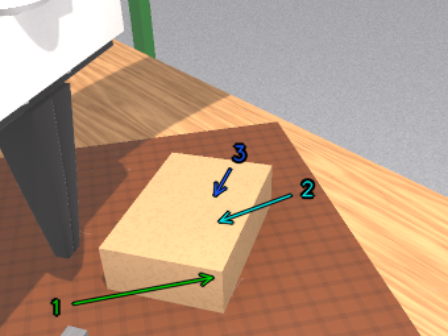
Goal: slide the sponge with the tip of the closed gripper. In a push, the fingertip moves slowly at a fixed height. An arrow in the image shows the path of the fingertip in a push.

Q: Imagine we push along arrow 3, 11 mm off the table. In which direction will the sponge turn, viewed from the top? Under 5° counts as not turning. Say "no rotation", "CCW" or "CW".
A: no rotation

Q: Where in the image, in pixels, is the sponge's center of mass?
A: (194, 223)

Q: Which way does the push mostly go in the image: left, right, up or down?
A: down
